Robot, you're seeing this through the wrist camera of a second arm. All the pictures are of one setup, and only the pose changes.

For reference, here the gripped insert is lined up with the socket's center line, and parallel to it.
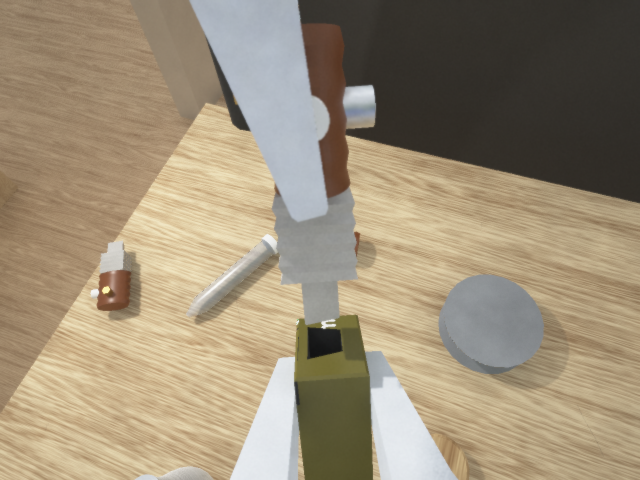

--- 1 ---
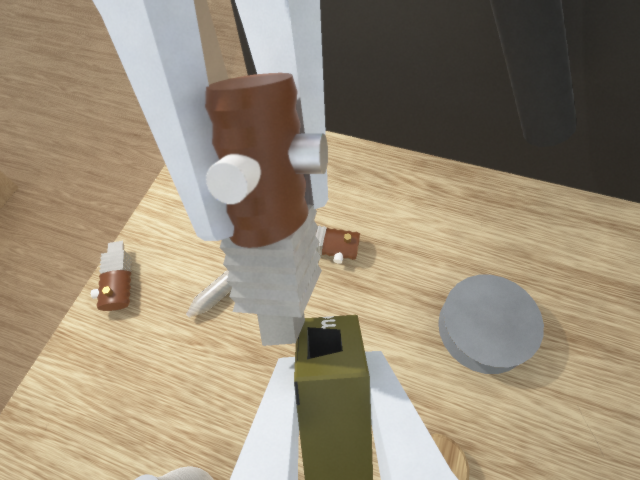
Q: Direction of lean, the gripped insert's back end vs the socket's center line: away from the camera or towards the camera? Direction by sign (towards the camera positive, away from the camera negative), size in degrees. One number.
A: 5
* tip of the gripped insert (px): (285, 331)
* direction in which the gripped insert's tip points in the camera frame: [0.07, 0.89, 0.44]

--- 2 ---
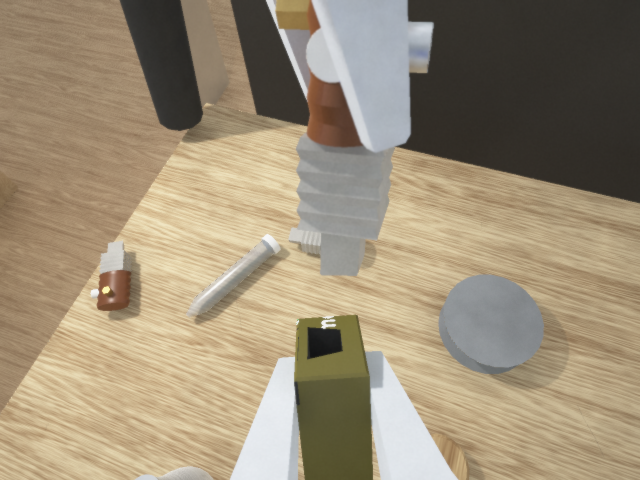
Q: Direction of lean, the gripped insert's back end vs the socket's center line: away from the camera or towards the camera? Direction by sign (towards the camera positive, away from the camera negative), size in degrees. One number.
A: 7
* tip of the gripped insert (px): (344, 263)
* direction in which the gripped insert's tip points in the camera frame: [-0.02, 0.88, 0.48]

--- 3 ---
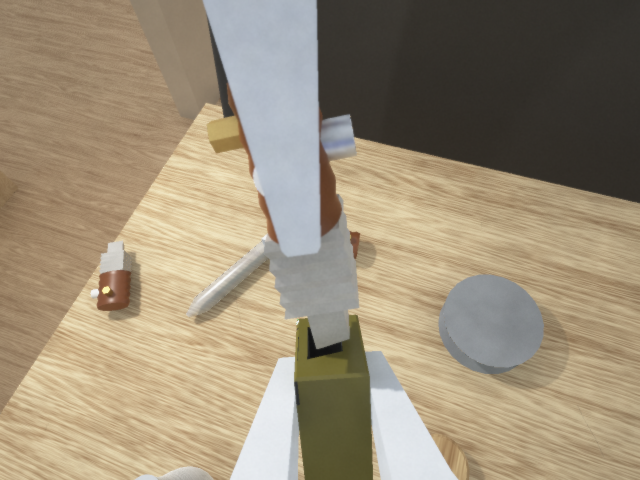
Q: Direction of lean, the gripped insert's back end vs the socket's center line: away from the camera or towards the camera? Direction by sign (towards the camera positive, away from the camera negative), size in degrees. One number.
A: 5
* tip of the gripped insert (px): (333, 329)
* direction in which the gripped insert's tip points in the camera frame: [0.21, 0.87, 0.44]

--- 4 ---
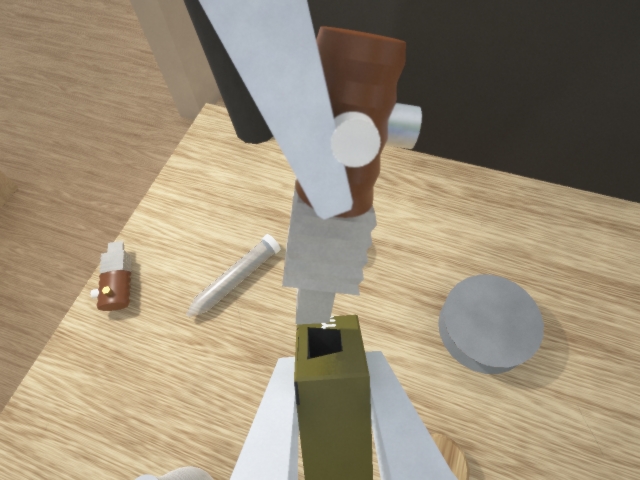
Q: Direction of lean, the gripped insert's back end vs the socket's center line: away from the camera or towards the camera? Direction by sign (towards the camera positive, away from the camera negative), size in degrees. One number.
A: 7
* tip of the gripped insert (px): (312, 309)
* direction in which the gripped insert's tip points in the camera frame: [-0.15, 0.87, 0.46]
